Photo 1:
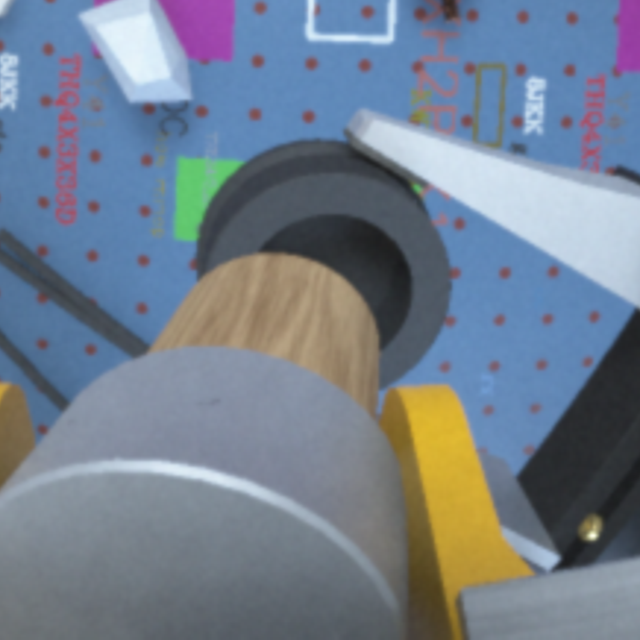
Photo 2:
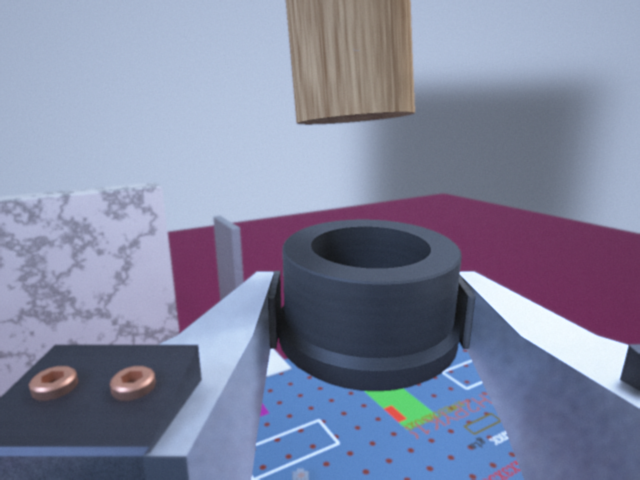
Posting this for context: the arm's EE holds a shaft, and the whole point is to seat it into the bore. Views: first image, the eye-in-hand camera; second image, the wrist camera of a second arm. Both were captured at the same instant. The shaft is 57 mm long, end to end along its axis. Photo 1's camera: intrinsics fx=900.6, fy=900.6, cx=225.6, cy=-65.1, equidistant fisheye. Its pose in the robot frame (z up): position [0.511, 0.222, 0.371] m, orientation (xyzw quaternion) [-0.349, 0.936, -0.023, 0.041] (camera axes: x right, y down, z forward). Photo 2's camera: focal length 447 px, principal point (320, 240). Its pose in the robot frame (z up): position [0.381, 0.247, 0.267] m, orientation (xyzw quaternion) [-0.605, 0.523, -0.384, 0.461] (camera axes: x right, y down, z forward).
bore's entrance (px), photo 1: (328, 295)
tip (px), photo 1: (274, 350)
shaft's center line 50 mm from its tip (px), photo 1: (190, 591)
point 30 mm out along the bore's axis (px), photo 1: (355, 375)
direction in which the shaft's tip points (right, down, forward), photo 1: [0.17, 0.06, 0.98]
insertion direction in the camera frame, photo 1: [0.00, 0.05, 1.00]
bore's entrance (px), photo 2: (370, 244)
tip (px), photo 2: (355, 118)
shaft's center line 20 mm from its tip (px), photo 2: (348, 21)
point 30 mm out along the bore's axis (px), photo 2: (376, 102)
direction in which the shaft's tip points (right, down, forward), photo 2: [0.08, 0.98, 0.19]
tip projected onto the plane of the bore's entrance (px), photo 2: (352, 231)
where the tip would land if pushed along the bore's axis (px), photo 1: (265, 283)
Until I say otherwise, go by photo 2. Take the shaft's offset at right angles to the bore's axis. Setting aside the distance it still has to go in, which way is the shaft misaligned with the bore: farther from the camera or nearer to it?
Farther
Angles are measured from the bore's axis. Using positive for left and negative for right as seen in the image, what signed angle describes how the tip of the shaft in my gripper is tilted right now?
-5°
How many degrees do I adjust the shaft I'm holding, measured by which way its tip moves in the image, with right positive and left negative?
-5°
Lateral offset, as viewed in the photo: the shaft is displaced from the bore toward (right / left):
Left
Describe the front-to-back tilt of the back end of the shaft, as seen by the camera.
Leaning away from the camera
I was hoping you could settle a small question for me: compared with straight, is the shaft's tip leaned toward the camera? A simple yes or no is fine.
Yes
